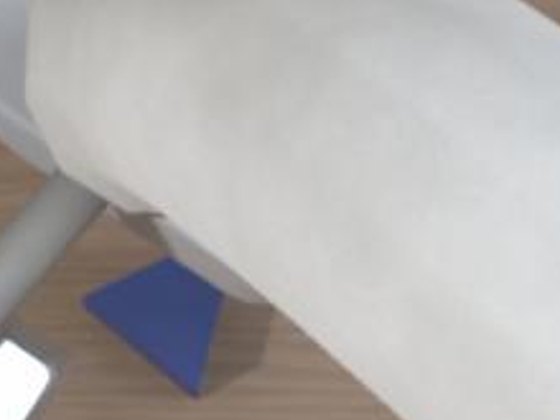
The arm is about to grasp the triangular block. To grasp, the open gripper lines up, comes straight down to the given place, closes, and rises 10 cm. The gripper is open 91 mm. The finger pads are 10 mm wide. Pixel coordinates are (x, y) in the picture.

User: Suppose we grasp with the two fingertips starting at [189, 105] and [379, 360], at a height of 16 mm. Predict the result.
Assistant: The fingers miss it, and close on air.
